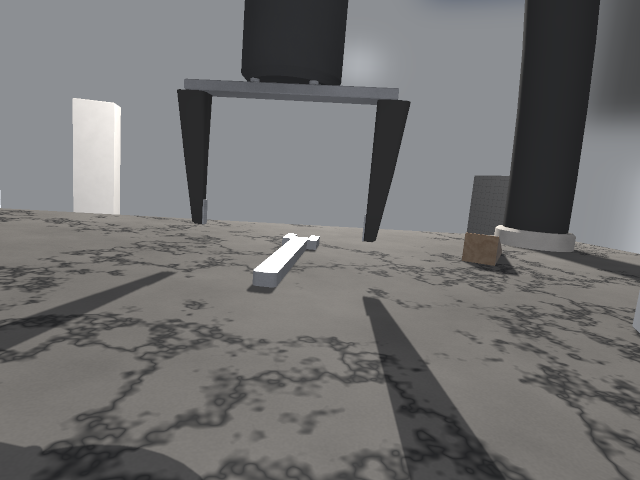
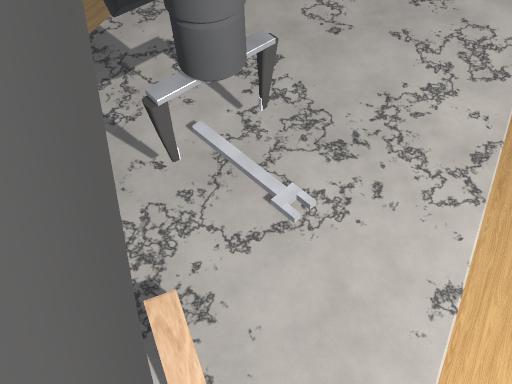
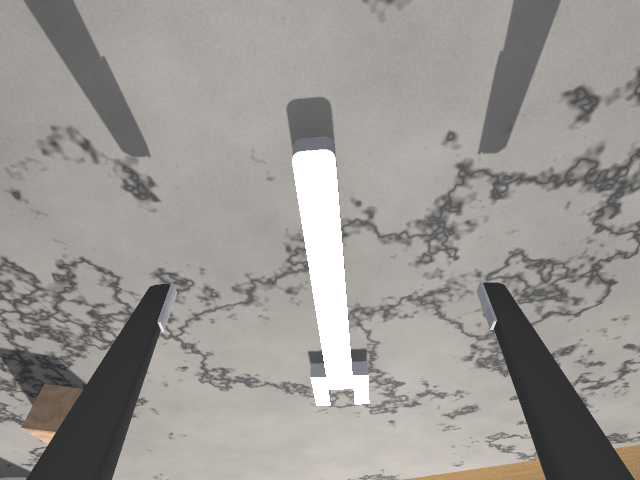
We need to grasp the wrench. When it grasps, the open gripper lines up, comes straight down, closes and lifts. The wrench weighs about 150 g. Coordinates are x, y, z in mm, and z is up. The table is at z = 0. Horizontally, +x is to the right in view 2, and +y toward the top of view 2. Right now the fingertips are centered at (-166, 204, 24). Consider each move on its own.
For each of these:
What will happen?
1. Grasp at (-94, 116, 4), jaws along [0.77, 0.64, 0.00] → It's held firmly, and lifts cleanly.
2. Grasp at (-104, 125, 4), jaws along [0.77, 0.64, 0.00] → It's held firmly, and lifts cleanly.
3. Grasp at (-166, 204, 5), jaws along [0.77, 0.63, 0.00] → It's held firmly, and lifts cleanly.
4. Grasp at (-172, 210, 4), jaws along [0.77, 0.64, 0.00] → It's held firmly, and lifts cleanly.
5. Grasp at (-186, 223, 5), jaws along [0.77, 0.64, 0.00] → It's held firmly, and lifts cleanly.
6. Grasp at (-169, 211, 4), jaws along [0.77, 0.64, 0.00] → It's held firmly, and lifts cleanly.
